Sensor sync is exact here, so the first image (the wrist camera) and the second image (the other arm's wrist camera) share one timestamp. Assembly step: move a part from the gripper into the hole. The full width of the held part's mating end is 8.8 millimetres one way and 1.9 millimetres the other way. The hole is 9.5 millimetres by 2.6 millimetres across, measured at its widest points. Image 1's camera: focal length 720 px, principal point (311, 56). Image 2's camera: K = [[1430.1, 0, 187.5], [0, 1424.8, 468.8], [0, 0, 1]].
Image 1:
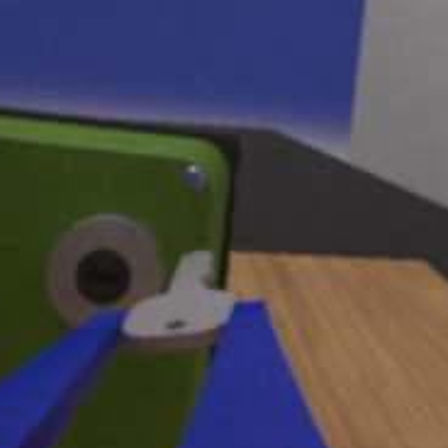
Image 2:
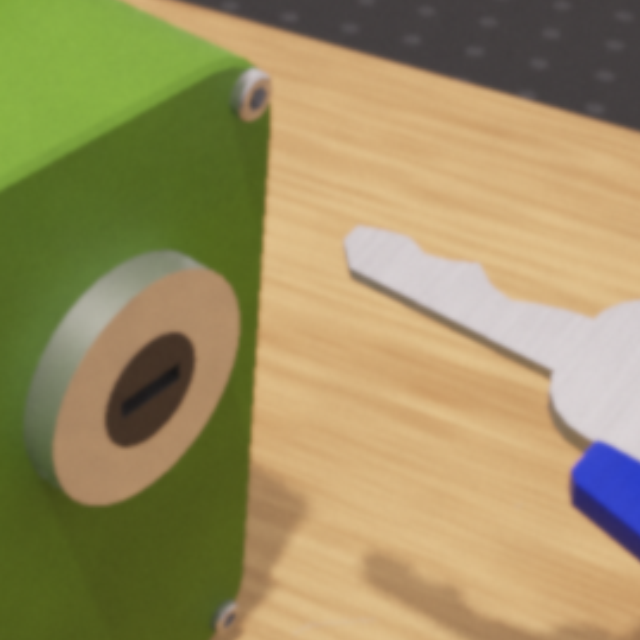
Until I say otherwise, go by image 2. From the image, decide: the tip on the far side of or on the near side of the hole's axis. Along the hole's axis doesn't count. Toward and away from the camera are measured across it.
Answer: Far side
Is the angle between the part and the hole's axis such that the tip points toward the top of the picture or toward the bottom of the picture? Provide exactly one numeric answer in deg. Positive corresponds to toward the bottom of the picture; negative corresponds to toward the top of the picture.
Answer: 1.5
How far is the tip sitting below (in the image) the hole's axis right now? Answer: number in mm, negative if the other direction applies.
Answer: -26.2
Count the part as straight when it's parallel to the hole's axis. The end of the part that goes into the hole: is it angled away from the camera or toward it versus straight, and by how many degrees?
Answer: Toward the camera, 3.9°
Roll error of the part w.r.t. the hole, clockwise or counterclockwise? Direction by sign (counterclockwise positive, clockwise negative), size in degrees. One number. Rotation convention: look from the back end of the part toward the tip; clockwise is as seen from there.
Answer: 11.0
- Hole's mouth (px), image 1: (103, 277)
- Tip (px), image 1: (202, 254)
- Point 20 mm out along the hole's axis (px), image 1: (76, 304)
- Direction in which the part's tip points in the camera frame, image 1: [-0.05, -0.05, 1.00]
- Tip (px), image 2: (350, 238)
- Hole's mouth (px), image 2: (151, 390)
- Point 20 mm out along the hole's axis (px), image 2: (286, 477)
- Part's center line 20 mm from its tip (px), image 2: (502, 313)
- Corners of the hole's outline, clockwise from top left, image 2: (121, 402), (179, 361), (179, 378), (121, 419)
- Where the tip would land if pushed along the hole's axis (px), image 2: (304, 214)
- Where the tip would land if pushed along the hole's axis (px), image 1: (207, 246)
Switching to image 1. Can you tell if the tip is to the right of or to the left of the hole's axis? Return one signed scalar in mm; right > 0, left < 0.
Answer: 26.9
